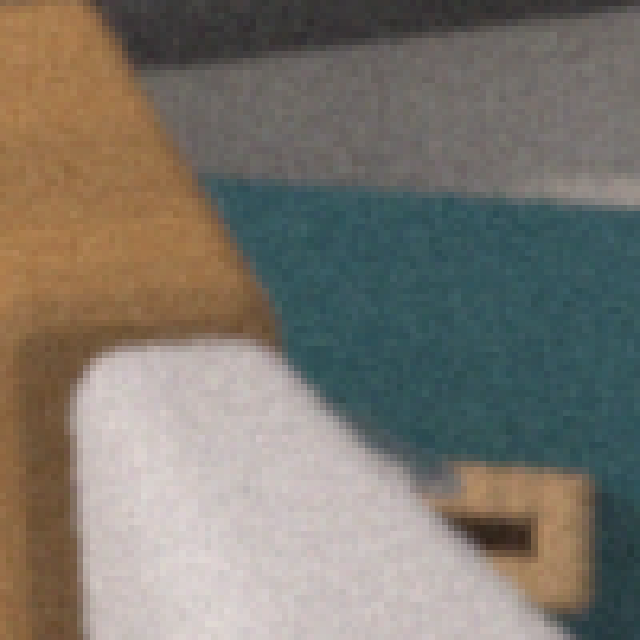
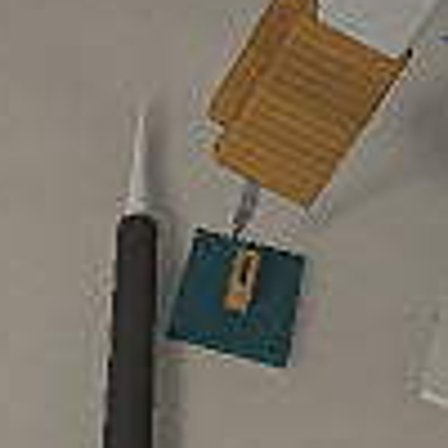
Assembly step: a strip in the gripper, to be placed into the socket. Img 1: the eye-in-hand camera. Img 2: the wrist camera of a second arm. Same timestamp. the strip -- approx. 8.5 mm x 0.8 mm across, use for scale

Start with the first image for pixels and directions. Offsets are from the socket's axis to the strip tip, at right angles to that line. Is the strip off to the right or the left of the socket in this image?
The left
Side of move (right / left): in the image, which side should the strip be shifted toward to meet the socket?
Right
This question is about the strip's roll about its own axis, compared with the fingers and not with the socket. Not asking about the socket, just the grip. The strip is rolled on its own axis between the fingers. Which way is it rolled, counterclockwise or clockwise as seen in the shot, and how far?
Clockwise, 33.1°
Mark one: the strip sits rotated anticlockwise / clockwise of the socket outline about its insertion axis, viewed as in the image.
clockwise
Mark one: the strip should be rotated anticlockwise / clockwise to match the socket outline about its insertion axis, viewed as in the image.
anticlockwise
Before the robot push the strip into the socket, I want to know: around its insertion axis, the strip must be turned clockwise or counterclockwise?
Counterclockwise
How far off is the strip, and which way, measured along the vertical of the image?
3.5 mm toward the top
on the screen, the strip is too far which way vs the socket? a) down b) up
b
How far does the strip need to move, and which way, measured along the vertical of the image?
3.5 mm toward the bottom
